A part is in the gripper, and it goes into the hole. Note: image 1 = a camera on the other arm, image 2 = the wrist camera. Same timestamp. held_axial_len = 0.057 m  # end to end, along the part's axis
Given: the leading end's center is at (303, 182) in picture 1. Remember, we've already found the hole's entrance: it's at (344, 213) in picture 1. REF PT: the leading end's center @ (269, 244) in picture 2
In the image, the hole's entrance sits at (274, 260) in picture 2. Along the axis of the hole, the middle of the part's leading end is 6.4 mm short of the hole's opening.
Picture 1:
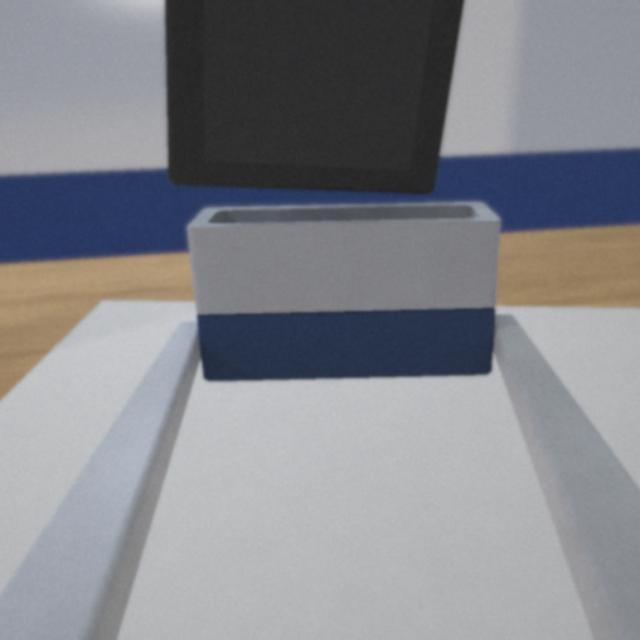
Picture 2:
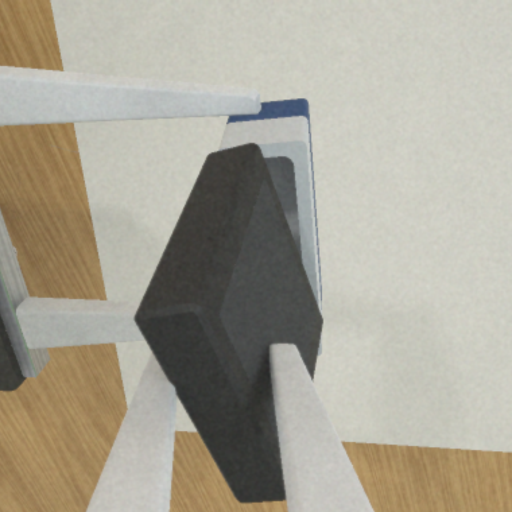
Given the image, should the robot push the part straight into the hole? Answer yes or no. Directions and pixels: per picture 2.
No. Tilt the part's tail end 5° right and 8° to the near side, pivoting on its leading end. Turn it 12° clockwise, as seen from its tail end. Shift the part 1.5 mm right and 7.9 mm to the far side. Then push it straight in.
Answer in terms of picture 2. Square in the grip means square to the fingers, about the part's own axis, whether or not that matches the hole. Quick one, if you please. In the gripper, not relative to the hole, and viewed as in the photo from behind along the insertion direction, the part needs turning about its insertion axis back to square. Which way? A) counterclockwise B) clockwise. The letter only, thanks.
B
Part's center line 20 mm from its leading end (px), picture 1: (310, 76)
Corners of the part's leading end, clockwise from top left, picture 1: (173, 169), (414, 179), (430, 194), (173, 185)
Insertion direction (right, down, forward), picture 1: [0.02, 0.93, 0.36]
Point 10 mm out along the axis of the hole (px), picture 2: (271, 280)
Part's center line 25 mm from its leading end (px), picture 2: (250, 310)
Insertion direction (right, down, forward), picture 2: [0.08, -0.59, 0.80]
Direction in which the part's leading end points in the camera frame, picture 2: [0.19, -0.68, 0.71]
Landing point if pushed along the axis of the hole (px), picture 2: (271, 231)
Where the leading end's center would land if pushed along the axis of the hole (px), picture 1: (304, 214)
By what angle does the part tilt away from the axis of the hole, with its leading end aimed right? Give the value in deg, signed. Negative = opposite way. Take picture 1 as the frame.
-7
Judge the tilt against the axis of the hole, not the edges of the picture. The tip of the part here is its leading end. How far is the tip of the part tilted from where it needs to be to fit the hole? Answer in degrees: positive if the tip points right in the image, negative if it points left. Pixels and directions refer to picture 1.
-7°
